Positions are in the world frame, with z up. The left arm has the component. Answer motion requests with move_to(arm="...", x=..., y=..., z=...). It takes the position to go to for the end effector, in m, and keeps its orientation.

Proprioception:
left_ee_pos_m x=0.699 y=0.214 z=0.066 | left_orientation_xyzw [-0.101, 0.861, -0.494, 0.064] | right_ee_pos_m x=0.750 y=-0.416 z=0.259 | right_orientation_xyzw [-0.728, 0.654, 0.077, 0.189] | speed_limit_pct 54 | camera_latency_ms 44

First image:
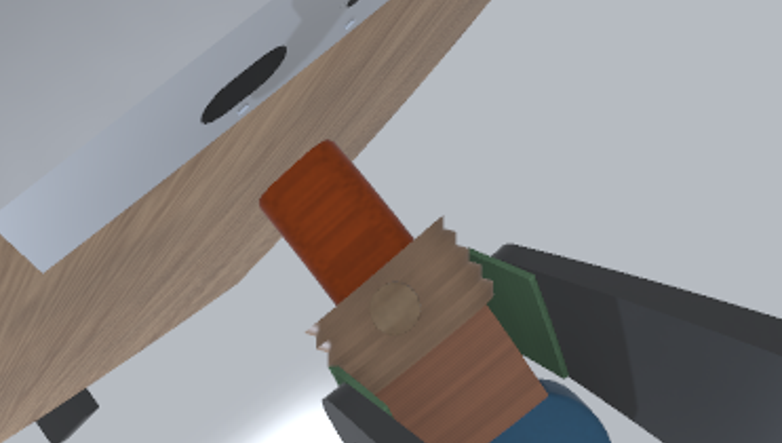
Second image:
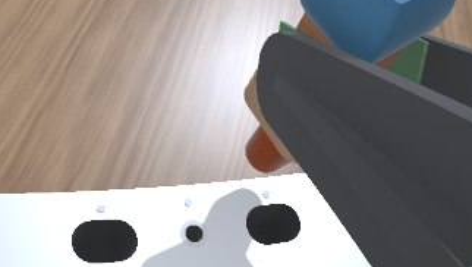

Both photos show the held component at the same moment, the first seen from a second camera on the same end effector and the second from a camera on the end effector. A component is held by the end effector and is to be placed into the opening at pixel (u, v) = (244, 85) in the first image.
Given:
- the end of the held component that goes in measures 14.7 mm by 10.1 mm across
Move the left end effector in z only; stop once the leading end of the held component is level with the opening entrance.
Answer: move_to(arm="left", x=0.699, y=0.214, z=0.055)
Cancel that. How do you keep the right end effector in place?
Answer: move_to(arm="right", x=0.750, y=-0.416, z=0.259)
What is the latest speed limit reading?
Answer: 54%
